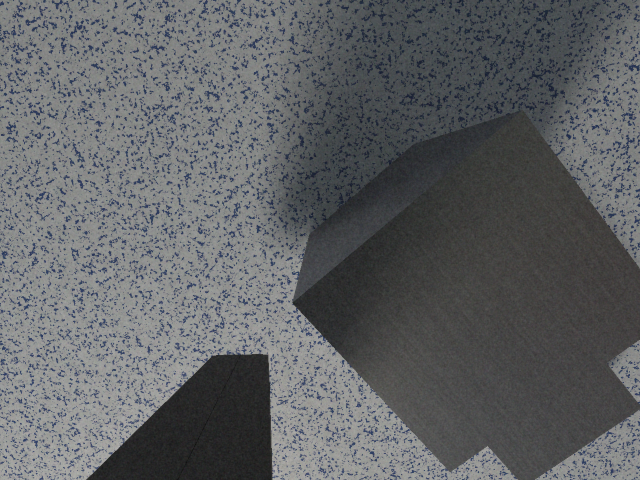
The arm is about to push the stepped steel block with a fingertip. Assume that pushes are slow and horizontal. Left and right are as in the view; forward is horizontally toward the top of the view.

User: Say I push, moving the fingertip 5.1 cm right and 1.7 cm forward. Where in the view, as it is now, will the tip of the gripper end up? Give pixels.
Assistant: (416, 311)

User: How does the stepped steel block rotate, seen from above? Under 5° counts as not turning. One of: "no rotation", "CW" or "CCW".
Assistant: no rotation
